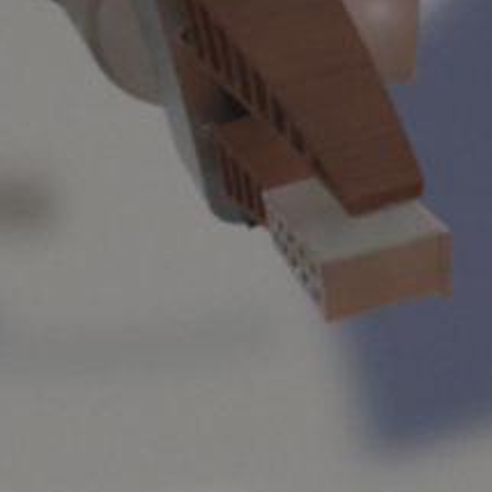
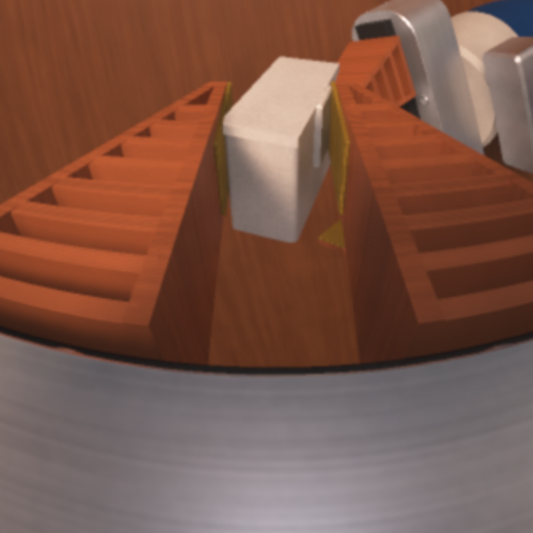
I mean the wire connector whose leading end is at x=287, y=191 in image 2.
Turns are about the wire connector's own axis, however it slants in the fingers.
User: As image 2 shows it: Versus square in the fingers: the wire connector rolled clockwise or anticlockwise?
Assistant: clockwise
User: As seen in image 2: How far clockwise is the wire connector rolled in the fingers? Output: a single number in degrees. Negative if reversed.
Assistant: +18.8
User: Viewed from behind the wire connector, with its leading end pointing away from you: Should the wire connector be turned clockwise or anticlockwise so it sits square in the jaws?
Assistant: anticlockwise
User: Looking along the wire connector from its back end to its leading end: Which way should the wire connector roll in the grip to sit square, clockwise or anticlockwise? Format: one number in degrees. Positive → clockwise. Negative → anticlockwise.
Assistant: -18.8
